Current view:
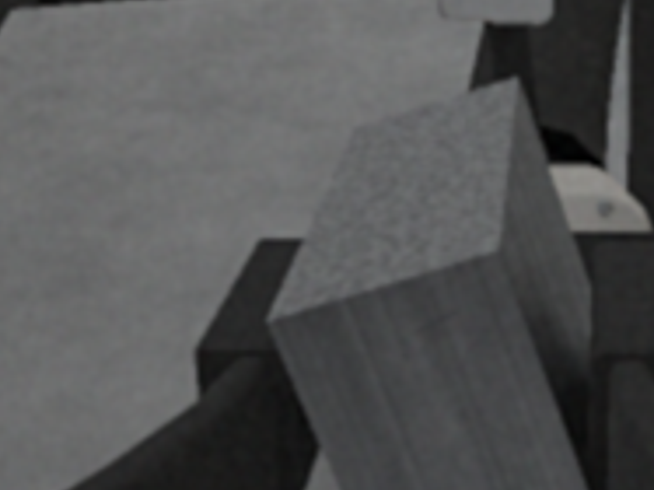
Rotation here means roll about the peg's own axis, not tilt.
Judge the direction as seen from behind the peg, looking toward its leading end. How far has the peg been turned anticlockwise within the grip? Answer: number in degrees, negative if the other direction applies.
18
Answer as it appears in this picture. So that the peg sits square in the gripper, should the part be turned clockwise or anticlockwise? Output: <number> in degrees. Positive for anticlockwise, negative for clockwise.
-18
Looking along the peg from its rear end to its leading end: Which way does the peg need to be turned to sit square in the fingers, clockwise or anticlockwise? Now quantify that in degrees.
18° clockwise
